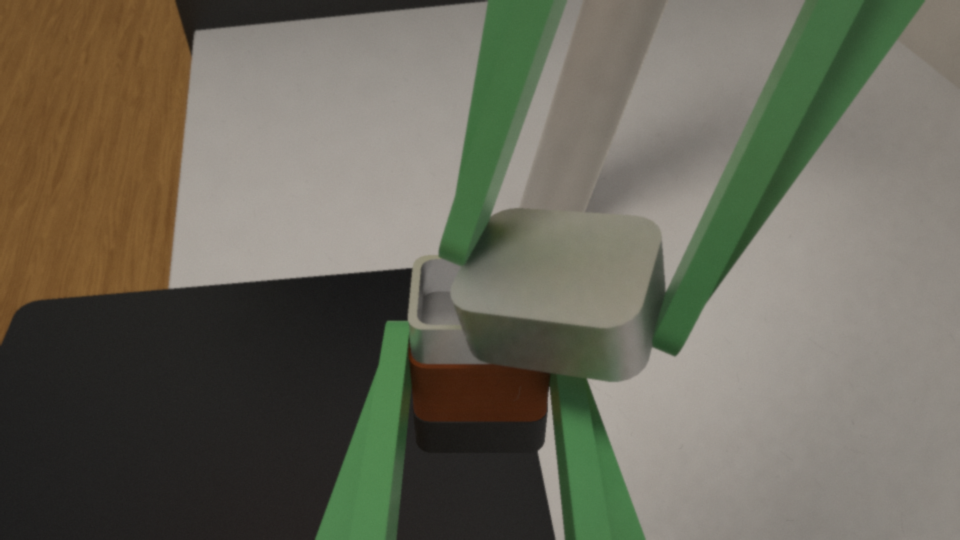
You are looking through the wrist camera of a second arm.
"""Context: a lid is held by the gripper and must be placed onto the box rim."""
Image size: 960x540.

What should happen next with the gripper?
Swing the lid's tail end 12° right, pivoting on its leading end. Twist it 21° counterclockwise, as seen from its tail end. Move the lid 1.52 cm left and 0.90 cm away from the camera. Then guide it straight on.
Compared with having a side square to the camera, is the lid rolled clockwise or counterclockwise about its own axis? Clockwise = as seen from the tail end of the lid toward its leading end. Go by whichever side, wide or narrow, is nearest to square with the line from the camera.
Clockwise
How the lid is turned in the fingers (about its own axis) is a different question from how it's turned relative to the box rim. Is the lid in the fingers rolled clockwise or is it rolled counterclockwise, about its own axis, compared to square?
Counterclockwise
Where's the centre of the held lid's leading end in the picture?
(566,316)
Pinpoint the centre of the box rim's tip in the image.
(480,290)
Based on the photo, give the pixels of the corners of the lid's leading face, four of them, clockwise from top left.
(506,259), (671,274), (642,388), (459,360)
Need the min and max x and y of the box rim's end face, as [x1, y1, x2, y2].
[406, 255, 554, 329]
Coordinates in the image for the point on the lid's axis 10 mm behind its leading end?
(557,274)
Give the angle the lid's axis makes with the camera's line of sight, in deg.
43
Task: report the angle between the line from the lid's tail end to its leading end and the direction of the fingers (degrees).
36
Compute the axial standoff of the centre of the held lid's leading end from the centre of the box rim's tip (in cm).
0.38
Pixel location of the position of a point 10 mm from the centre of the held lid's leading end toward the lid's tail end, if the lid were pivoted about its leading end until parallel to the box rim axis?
(571,272)
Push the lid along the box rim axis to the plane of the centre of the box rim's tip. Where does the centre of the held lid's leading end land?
(565,332)
